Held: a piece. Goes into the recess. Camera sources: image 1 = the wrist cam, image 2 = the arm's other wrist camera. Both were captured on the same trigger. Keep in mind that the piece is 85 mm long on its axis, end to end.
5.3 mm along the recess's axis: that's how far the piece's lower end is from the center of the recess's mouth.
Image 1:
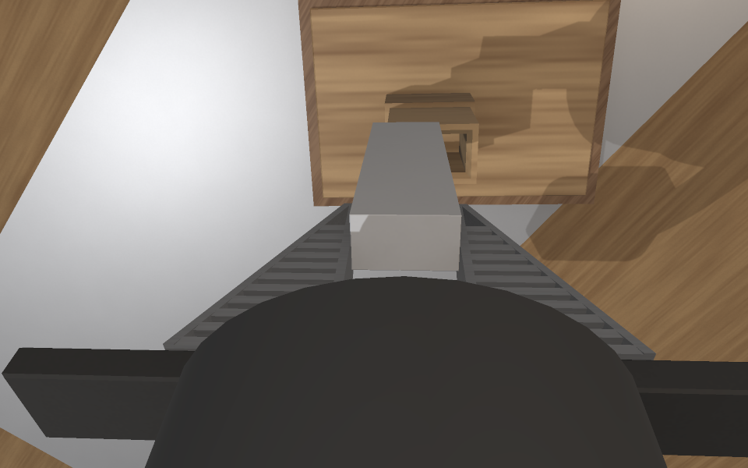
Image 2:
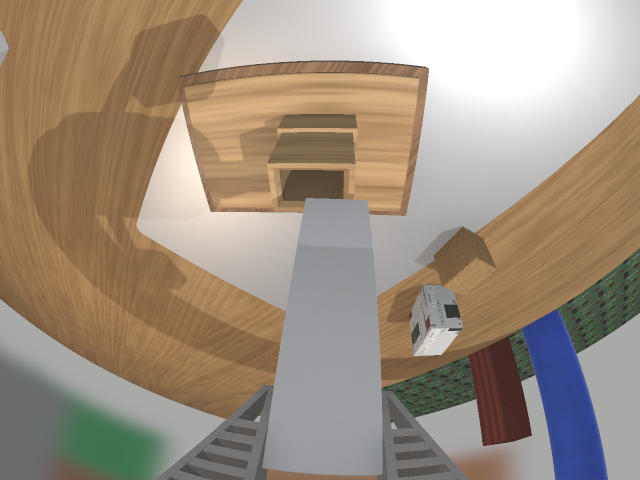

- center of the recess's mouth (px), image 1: x=432, y=155
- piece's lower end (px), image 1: x=405, y=140
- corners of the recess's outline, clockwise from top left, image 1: x=398, y=136, x=467, y=134, x=465, y=173, x=399, y=174
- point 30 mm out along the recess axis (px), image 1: x=436, y=181
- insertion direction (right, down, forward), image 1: [0.05, -0.39, 0.92]
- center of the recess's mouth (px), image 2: x=311, y=188
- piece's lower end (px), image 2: x=336, y=212
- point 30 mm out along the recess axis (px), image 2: x=302, y=243
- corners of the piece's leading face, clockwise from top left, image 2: x=305, y=197, x=367, y=200, x=364, y=226, x=307, y=224
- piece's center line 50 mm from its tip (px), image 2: x=330, y=332
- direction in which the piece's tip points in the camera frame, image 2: [0.07, -0.68, 0.73]
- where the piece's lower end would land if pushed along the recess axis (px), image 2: x=336, y=204
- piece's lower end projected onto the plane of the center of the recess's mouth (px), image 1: x=405, y=136

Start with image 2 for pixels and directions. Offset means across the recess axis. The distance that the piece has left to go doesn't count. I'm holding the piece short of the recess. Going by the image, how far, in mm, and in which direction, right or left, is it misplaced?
10.1 mm, right

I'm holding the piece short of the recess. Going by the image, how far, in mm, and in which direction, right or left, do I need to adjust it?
10.1 mm, left

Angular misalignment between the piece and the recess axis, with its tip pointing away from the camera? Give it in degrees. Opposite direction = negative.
0

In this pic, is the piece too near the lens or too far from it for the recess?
Too far

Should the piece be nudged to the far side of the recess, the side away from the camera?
No
